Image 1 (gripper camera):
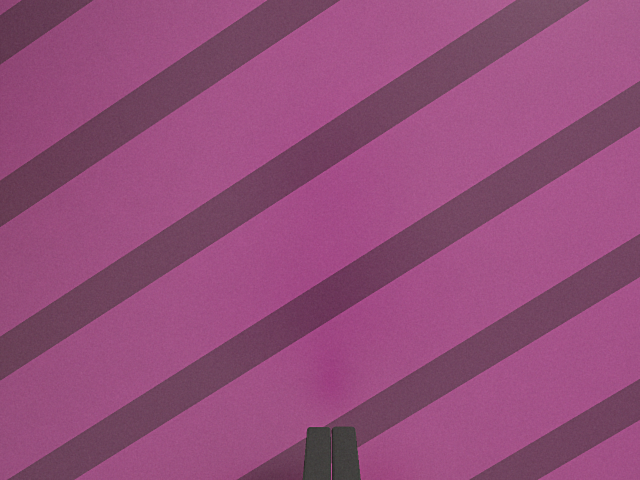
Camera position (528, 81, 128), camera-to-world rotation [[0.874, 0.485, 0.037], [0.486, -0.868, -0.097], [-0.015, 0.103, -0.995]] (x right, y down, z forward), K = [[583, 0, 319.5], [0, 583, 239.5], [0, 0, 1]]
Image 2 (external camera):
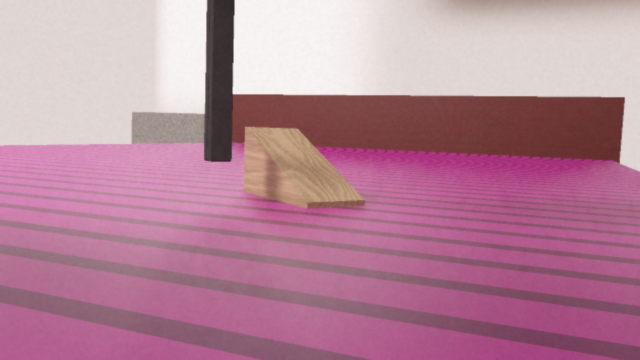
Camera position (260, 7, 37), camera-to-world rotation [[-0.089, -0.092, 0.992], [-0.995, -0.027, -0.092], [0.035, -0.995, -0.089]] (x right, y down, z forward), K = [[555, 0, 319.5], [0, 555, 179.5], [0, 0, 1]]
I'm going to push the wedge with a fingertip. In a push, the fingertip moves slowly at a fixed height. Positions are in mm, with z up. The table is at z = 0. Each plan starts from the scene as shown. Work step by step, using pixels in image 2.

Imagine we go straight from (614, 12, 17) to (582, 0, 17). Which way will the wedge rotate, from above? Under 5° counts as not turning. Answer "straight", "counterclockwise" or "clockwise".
Center of mass: (291, 172)
Path: (261, 160) to (282, 164)
The line of the push goes through the center of mass.
That leaves almost no lever to turn it.
Answer: straight

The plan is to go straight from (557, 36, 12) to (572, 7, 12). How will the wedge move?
Center of mass: (291, 172)
Path: (213, 174) to (269, 173)
Looking along the push, its line passes 7 mm left of the center of mass.
Pushing on the left turns it clockwise.
Answer: It slides, and turns clockwise by about 10° (seen from above).

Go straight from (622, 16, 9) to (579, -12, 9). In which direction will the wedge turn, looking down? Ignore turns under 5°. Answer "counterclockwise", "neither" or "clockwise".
Center of mass: (291, 172)
Path: (255, 171) to (302, 178)
Looking along the push, its line passes 11 mm left of the center of mass.
Pushing on the left turns it clockwise.
Answer: clockwise

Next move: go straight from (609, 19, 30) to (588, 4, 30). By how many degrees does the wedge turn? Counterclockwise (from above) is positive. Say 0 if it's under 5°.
Center of mass: (291, 172)
Path: (251, 140) to (276, 141)
Looking along the push, its line passes 3 mm left of the center of mass.
That leaves almost no lever to turn it.
Answer: 0

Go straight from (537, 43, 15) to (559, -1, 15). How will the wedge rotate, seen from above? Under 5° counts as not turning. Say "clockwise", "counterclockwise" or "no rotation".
Center of mass: (291, 172)
Path: (196, 170) to (283, 169)
Looking along the push, its line passes 8 mm right of the center of mass.
Pushing on the right turns it counterclockwise.
Answer: counterclockwise
